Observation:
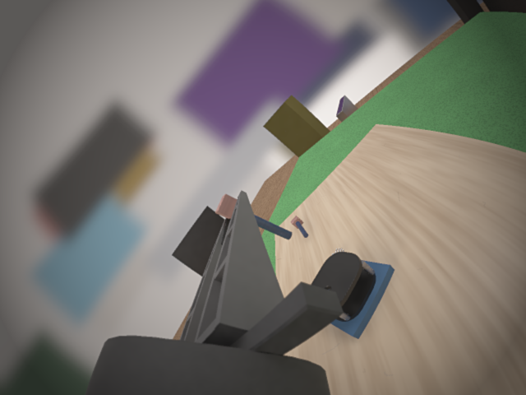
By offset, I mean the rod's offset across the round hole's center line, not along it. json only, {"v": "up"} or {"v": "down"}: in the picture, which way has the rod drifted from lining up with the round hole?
{"v": "up"}

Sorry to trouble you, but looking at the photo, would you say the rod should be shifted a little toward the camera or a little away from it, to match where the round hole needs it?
toward

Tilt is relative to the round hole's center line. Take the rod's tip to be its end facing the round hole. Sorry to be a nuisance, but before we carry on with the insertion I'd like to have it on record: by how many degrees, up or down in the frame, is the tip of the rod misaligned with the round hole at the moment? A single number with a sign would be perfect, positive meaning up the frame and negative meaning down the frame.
+12°
